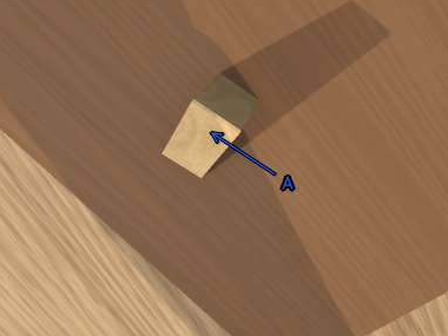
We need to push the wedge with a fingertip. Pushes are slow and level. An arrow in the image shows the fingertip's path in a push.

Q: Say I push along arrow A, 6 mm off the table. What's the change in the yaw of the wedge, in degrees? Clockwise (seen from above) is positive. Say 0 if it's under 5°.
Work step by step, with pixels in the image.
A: The push goes from [274, 174] to [212, 133].
In the image, it goes mostly left.
The center of mass is at [211, 125]. Projected to the push's height, it's at [216, 118].
The push's line passes below the center of mass.
Pushing left, below the center of mass, turns it clockwise.
Answer: 35
